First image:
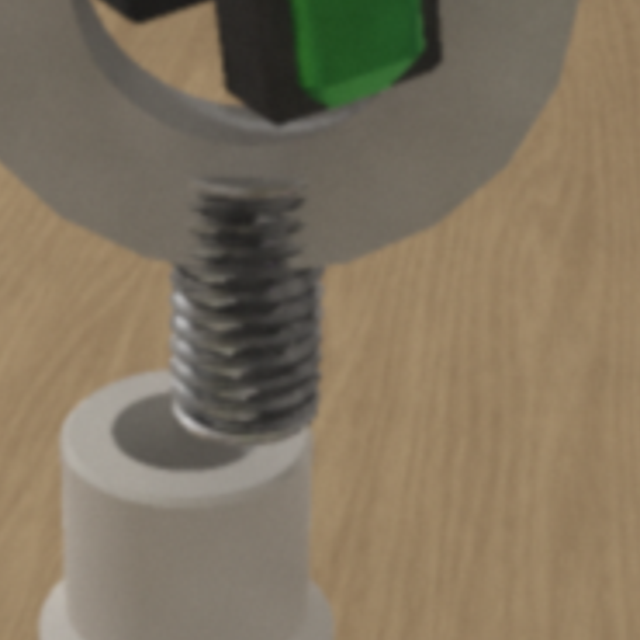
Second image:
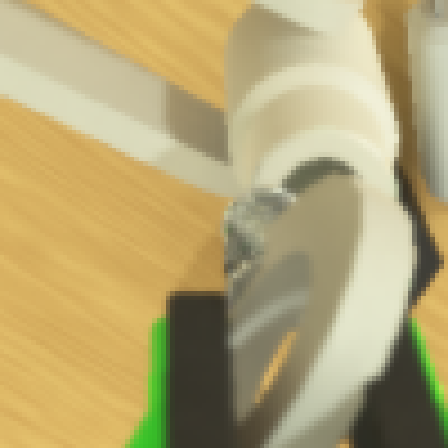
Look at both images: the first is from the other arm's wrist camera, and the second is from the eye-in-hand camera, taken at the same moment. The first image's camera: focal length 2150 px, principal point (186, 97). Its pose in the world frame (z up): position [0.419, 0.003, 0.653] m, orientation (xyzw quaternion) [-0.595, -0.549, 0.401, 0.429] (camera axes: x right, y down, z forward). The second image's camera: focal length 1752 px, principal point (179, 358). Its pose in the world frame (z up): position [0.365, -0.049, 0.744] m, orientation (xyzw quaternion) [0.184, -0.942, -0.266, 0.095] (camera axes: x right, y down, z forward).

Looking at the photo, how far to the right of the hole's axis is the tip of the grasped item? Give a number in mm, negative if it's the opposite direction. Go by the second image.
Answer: -5.6
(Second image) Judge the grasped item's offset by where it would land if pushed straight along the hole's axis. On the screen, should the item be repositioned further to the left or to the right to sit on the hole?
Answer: It should be repositioned further to the right.
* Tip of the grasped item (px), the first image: (245, 408)
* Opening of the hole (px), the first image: (186, 429)
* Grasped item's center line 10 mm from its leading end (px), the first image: (247, 236)
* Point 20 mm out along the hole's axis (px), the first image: (186, 94)
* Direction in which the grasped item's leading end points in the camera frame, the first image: [0.00, 0.92, 0.39]
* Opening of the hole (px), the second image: (322, 198)
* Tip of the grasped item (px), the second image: (265, 223)
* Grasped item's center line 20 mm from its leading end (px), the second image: (275, 330)
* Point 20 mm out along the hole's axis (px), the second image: (339, 300)
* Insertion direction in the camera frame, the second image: [0.00, -0.51, 0.86]
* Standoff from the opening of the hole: 4.2 mm
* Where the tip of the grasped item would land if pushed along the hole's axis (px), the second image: (263, 203)
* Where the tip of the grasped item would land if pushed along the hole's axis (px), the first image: (244, 476)
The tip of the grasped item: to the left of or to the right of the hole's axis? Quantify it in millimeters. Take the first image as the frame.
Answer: 3.1 mm right
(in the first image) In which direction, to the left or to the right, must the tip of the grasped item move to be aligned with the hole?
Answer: Left
